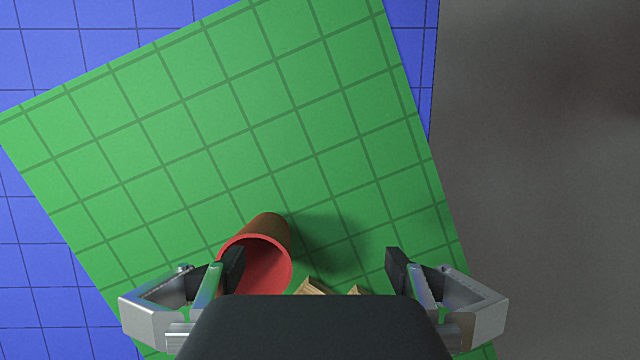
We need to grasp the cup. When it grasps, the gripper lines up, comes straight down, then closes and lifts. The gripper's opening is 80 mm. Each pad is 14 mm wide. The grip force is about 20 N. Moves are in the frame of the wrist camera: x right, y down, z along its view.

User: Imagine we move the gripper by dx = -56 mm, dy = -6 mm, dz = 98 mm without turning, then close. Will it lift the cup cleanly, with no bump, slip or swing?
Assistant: No

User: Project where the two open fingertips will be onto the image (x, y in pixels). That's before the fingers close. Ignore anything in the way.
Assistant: (213, 220) and (300, 221)

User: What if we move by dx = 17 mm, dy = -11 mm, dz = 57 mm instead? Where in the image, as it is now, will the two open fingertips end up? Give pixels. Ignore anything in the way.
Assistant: (287, 222) and (390, 223)

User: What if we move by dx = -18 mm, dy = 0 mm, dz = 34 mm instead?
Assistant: (233, 243) and (348, 243)

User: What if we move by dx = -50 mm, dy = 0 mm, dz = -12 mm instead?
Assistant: (145, 262) and (296, 263)

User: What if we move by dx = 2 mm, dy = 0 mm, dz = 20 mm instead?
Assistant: (257, 248) and (381, 249)

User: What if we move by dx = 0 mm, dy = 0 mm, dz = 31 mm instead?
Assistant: (257, 244) and (374, 244)

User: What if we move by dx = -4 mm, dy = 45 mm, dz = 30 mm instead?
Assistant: (252, 310) and (369, 311)

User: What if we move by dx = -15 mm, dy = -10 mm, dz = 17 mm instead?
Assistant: (229, 233) and (354, 234)

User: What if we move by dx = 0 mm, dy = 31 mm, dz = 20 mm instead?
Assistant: (253, 296) and (377, 296)
